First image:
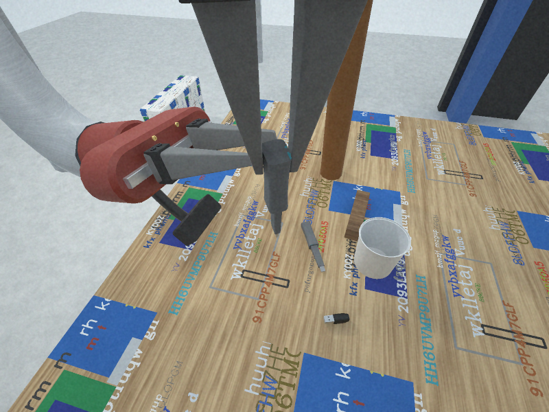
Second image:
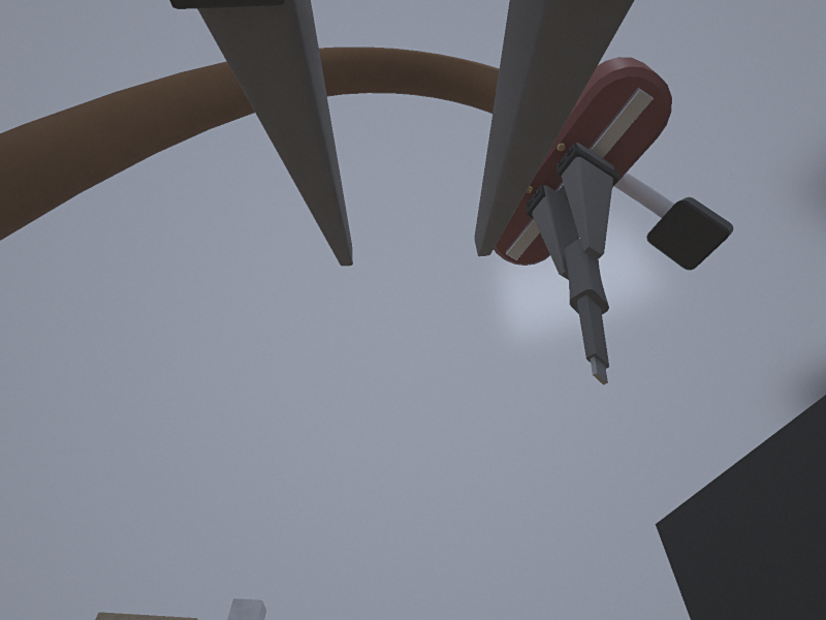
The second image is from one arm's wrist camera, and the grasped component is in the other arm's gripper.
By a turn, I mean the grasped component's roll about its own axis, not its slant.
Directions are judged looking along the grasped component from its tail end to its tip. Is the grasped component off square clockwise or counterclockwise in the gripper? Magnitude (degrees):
13.7° counterclockwise
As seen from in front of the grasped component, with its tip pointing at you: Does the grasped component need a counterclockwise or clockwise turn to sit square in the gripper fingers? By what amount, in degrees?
13.7° counterclockwise
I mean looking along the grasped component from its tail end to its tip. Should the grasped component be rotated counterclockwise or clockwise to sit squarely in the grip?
Clockwise
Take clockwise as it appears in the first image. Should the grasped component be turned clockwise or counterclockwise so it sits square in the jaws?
Clockwise
